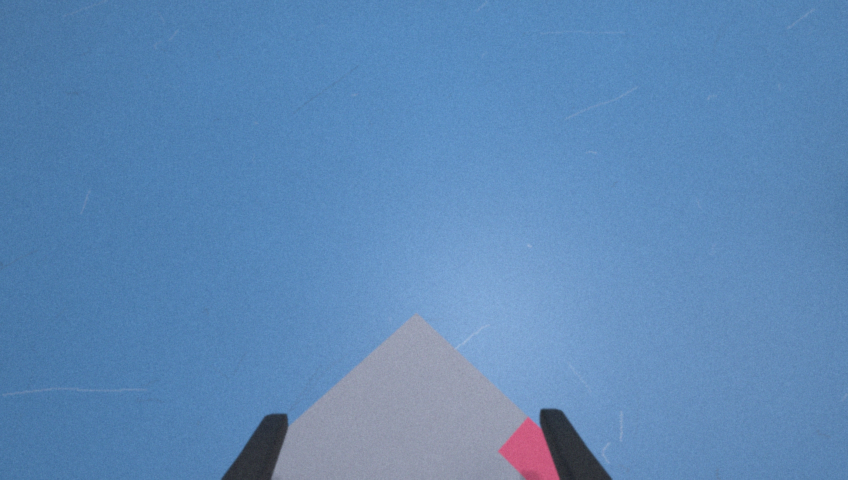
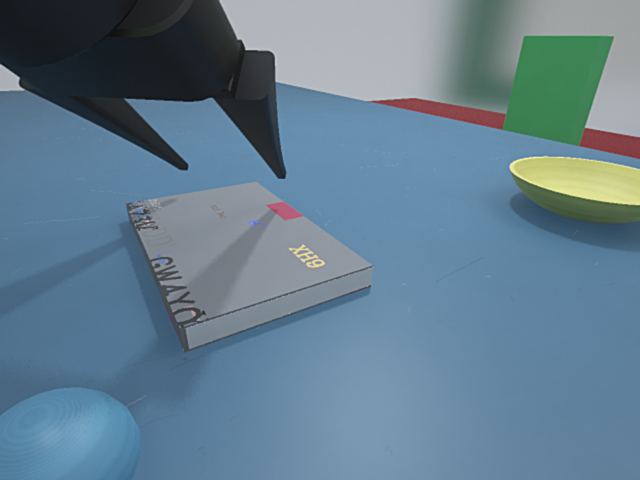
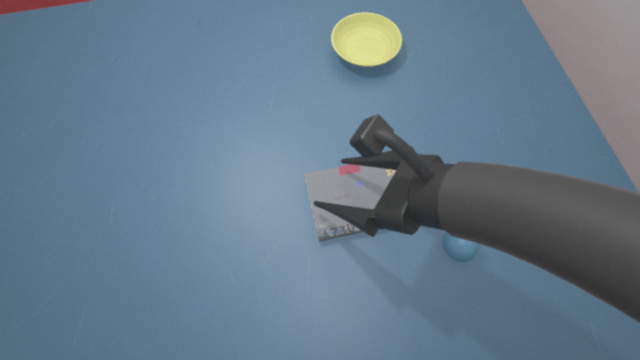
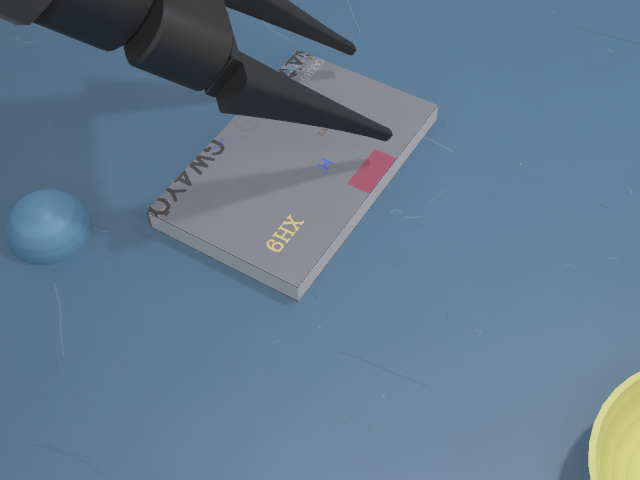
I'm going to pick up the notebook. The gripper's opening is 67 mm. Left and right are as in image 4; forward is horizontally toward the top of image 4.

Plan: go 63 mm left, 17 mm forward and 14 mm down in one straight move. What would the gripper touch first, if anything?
Nothing
